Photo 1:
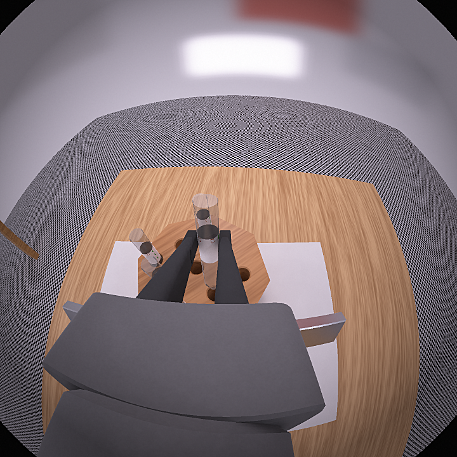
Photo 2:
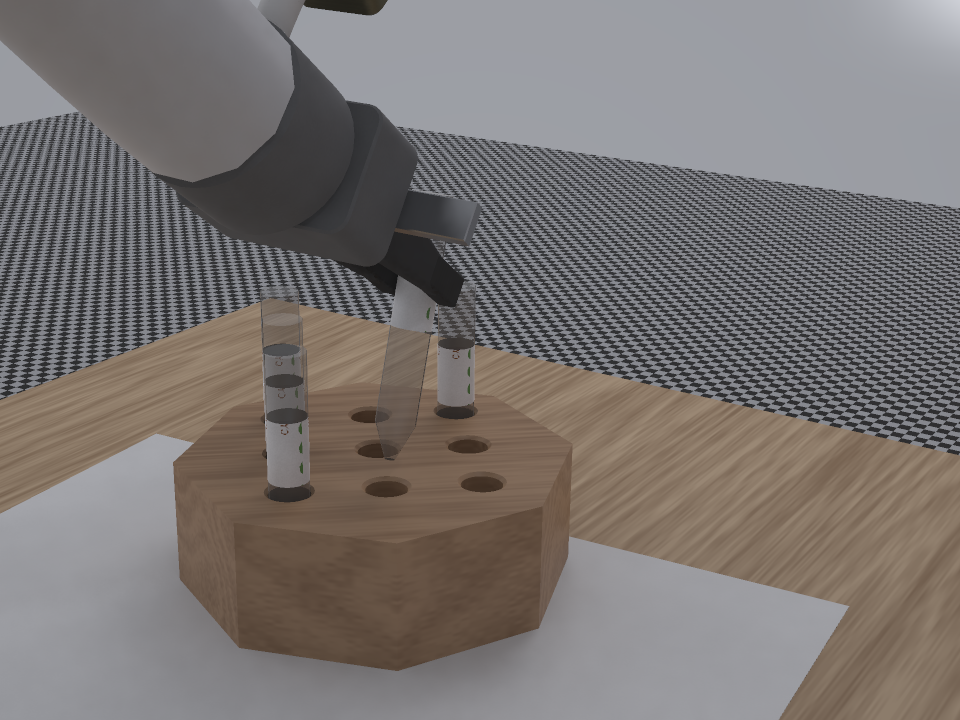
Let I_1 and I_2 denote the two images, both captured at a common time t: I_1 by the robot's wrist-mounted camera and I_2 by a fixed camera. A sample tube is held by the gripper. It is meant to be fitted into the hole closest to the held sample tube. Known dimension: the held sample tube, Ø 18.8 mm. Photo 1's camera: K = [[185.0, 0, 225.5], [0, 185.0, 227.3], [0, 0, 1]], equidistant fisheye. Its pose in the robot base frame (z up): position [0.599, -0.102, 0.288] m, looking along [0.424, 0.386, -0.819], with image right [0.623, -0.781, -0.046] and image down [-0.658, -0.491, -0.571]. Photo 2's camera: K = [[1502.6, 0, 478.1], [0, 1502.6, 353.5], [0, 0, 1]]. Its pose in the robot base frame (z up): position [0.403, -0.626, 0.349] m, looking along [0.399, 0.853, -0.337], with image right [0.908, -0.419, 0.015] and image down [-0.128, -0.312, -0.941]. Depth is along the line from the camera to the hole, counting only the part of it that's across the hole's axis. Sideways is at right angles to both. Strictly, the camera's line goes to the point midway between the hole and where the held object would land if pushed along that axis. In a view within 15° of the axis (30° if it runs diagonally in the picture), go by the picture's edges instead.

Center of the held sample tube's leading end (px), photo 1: (213, 288)
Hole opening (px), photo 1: (214, 293)
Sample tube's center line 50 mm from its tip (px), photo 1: (210, 262)
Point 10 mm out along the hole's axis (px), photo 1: (213, 291)
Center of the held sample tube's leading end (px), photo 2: (389, 459)
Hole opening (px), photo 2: (386, 486)
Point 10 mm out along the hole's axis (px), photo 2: (386, 466)
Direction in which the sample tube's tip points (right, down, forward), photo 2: [-0.17, 0.98, 0.14]
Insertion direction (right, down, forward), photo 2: [-0.02, 0.94, 0.34]
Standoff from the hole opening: 12.2 mm
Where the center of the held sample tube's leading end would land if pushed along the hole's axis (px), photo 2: (389, 483)
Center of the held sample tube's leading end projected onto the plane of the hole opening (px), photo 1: (214, 290)
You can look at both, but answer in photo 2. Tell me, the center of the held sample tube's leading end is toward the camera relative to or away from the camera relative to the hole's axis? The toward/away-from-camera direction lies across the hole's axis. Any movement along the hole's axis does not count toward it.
Away
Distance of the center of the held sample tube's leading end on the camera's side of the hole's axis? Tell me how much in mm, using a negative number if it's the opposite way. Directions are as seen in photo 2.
-3.0
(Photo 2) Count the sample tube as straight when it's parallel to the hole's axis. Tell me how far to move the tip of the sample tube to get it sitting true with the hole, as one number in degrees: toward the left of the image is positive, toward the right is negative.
-9°
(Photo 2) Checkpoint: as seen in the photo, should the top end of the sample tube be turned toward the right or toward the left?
left
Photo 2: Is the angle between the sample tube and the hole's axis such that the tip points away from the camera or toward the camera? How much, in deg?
Toward, 11°
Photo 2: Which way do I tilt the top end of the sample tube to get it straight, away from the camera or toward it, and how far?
Toward the camera, 11 degrees
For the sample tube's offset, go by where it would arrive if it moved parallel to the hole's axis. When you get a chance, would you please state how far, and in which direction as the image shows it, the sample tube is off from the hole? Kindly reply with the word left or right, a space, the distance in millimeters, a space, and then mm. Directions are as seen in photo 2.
right 1.4 mm
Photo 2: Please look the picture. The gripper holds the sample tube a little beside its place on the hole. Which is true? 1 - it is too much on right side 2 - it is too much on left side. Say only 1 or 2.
1
